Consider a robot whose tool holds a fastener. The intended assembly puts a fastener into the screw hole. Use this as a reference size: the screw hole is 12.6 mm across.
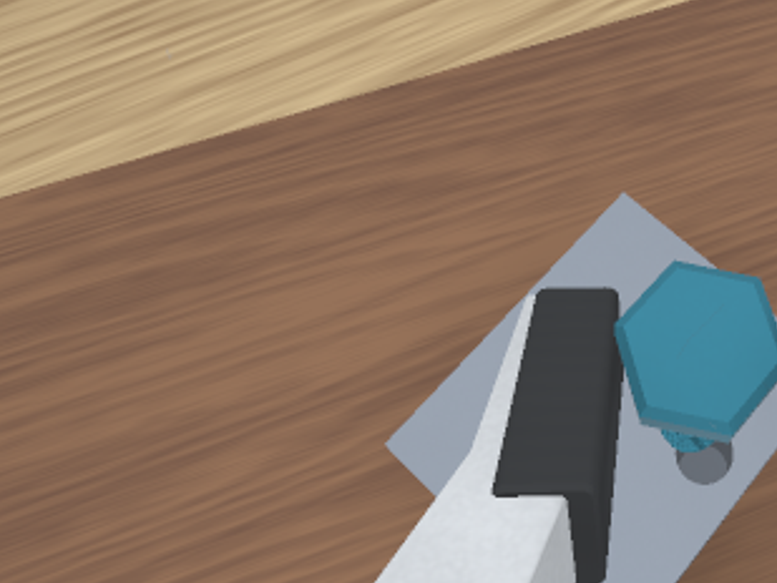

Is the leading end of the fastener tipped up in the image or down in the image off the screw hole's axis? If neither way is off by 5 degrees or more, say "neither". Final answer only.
neither
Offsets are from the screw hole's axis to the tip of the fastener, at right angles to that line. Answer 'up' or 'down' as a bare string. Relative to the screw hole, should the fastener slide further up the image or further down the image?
down
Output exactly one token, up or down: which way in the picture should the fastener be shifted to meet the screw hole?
down
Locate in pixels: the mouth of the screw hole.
(704, 453)
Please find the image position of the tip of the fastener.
(690, 418)
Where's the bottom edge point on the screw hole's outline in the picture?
(704, 484)
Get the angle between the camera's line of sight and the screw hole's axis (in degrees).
6 degrees
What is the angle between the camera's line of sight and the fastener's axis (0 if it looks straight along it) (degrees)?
8 degrees
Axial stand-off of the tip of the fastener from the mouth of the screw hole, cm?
Hard to tell when looking along the axis: probably 3.6 to 5.8 cm. A look from the side would settle it.
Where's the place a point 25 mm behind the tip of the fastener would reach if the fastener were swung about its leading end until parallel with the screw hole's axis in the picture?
(690, 394)
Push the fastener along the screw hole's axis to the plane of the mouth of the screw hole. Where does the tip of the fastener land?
(691, 445)
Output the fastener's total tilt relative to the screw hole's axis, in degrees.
1 degree
